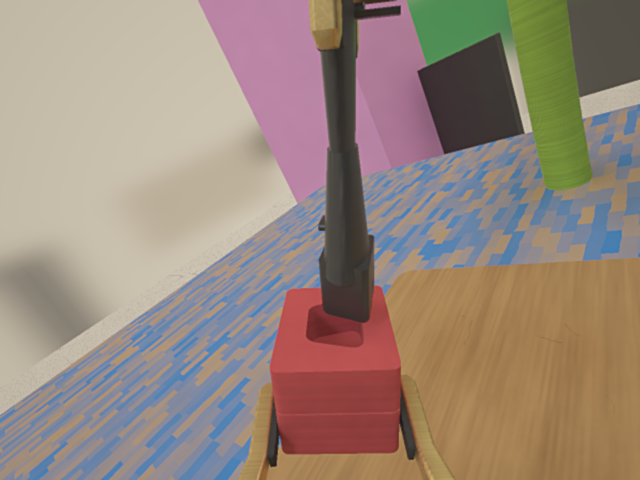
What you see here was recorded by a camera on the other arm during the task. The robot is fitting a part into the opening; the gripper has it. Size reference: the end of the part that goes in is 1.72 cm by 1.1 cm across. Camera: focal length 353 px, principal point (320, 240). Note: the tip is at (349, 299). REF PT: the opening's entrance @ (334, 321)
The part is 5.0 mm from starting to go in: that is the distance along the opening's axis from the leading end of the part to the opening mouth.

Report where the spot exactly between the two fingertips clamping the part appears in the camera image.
(339, 55)
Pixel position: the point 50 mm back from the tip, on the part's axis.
(339, 65)
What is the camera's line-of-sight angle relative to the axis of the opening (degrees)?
55 deg
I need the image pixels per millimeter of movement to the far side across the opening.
2.5
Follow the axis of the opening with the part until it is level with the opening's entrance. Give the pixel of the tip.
(350, 317)
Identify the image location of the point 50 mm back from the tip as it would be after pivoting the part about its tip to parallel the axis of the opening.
(340, 65)
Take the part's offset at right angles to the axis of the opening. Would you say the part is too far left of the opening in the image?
No
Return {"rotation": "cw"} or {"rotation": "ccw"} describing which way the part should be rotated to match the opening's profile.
{"rotation": "ccw"}
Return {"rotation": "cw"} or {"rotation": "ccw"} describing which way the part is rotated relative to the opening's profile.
{"rotation": "cw"}
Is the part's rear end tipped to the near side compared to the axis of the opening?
Yes
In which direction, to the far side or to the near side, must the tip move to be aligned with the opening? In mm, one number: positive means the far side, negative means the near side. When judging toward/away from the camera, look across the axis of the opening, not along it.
-1.3
